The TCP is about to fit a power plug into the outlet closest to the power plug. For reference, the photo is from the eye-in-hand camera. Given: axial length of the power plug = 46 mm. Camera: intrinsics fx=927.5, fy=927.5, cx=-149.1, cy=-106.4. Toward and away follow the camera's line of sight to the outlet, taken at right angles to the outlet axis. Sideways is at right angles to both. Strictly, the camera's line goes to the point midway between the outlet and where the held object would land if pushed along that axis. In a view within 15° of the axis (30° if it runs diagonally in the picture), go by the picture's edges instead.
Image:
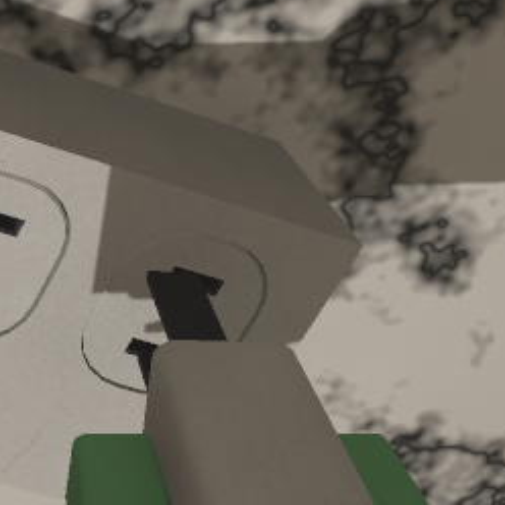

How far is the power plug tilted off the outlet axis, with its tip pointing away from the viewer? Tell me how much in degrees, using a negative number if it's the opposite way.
3
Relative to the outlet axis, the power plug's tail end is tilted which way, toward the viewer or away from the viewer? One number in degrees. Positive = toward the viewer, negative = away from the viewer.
3
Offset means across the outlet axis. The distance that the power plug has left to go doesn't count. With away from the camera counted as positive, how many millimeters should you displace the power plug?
5 mm
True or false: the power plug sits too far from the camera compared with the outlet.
False
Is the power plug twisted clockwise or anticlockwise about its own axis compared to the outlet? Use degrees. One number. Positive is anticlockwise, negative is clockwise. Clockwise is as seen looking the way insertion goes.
21
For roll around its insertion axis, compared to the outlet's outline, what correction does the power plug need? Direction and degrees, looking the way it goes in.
Clockwise 21°
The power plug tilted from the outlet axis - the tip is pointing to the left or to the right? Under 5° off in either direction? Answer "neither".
neither
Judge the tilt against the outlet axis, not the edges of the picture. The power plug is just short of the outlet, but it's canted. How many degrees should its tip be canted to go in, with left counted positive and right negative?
+3°
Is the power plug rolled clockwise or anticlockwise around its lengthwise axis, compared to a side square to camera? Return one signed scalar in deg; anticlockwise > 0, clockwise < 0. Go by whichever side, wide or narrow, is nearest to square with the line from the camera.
-22
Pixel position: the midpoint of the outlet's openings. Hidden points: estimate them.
(173, 317)
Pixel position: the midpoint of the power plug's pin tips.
(165, 314)
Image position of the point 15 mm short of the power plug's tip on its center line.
(201, 410)
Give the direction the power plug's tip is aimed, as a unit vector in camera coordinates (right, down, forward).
[0.04, -0.30, 0.95]
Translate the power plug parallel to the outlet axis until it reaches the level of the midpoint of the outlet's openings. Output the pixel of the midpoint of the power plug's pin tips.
(156, 294)
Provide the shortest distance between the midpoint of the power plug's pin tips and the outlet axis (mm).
5
